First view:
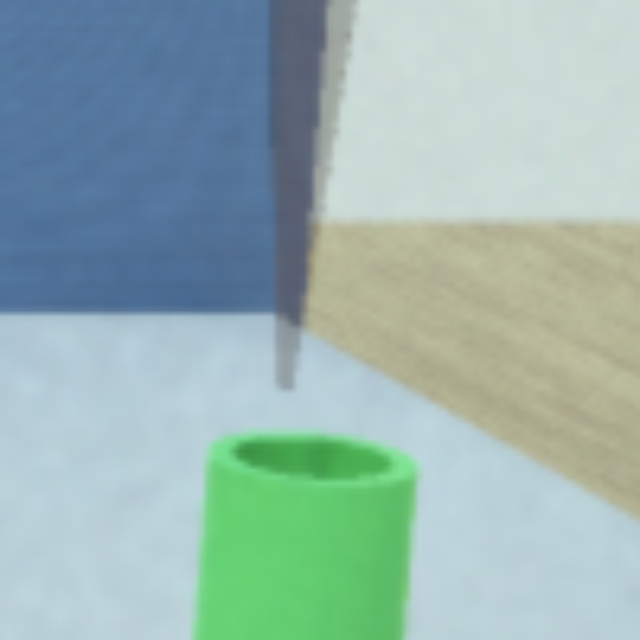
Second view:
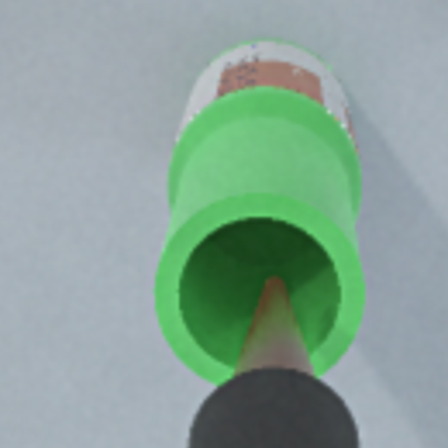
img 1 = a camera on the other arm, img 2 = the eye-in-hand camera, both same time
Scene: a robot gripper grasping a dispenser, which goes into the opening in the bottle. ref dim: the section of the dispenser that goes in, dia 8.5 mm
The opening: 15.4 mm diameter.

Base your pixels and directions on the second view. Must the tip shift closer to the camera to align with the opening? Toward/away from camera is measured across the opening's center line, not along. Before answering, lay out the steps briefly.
The second view: tip at [274, 285], opening at [259, 295]
The first view: tip at [284, 384], opening at [313, 457]
Let g be the gap along the axis, d the offset away from the second view's camera, and s the offset to the right in the second view
s ≈ 1.4 mm
In the second view it looks -1.0 mm out along the axis: 0.28 g + 0.96 d - 0.02 s = -1.0
In the first view it looks 6.5 mm out along the axis: 0.97 g + 0.1 d + 0.22 s = 6.5
Solving: g = 6.7 mm, d = -3.0 mm
Final answer: no
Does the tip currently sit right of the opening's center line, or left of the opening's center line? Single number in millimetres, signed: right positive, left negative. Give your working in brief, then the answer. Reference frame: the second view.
Tip at [274, 285], opening at [259, 295]
Gap along the axis ≈ 6.7 mm
Pushed straight in, it lands at [275, 266]
Its miss has a component of 14.7 px right
Scale that way ≈ 10.63 px/mm
Offset = 14.7 / 10.63 = 1.4 mm
Final answer: +1.4
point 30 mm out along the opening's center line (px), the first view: [338, 141]
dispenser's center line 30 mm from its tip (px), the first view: [309, 67]
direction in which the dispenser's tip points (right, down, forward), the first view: [-0.08, 1.00, 0.04]
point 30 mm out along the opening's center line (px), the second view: [254, 403]
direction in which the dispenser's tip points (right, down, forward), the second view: [0.02, -0.39, 0.92]
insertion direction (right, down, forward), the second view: [0.02, -0.39, 0.92]
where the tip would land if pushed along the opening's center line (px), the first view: [278, 454]
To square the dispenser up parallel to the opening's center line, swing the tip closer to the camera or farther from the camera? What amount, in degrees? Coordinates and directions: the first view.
0 deg
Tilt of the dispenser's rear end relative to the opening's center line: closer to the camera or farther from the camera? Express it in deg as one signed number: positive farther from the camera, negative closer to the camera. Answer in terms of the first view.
0
